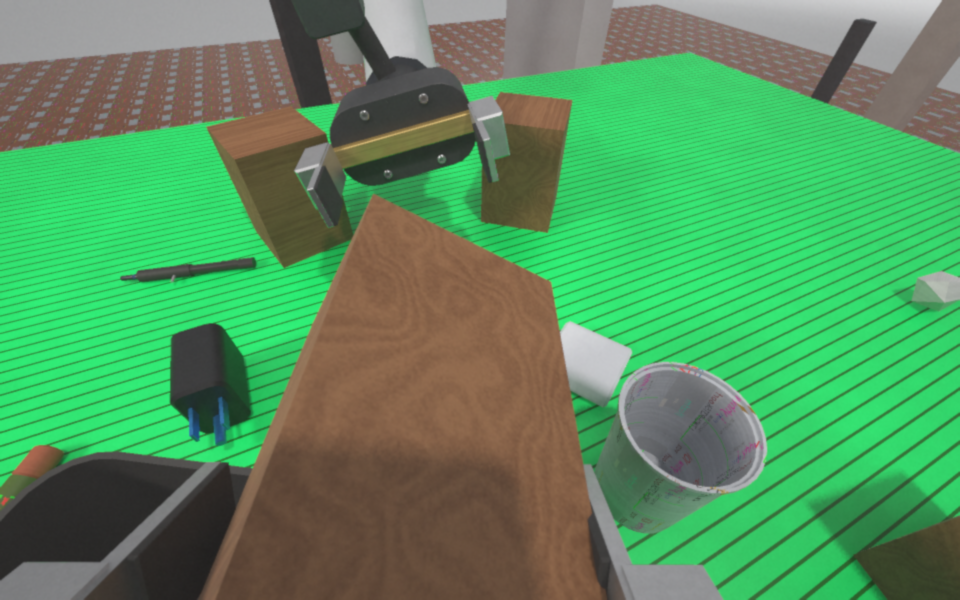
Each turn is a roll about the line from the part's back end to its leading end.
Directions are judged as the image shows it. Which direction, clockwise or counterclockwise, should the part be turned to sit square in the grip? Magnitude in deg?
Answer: Counterclockwise, 30 deg

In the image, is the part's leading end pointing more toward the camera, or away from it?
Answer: Away

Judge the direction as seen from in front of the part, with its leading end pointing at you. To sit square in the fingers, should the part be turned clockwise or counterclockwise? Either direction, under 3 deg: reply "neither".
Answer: Clockwise

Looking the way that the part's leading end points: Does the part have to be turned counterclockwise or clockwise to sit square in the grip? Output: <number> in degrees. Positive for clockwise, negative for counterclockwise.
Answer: -30
